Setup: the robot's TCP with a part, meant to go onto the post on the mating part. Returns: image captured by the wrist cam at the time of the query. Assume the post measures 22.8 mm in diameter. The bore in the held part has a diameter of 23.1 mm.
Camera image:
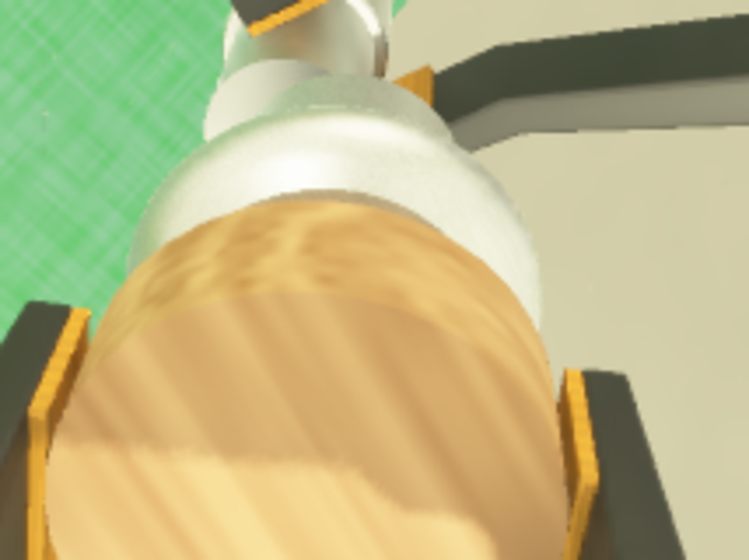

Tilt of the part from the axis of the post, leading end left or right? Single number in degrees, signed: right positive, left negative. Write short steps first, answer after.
Leading end at [348, 177]
50 mm back along its center line: [320, 402]
If it were straight, that would be at [320, 402]
The difference has a component of 0.0 px right
At about 9.94 px/mm, that's 0.0 / 9.94 = 0.0 mm
Its tail end leans asin(0.0 / 50) = 0° that way
=> 0
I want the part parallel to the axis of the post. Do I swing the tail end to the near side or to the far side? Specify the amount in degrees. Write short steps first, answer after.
If it were straight, the part would be seen about 27° from end-on
It's seen about 27° from end-on
Its tail end leans 27 - 27 = 0°
=> 0°
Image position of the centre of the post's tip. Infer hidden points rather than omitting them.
[285, 133]
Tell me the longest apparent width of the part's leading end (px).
227 px
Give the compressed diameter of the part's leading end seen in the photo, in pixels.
201 px
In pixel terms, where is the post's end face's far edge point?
[273, 204]
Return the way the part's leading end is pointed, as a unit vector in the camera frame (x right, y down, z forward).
[0.03, -0.39, 0.92]
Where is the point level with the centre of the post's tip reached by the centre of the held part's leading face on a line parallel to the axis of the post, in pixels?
[353, 141]
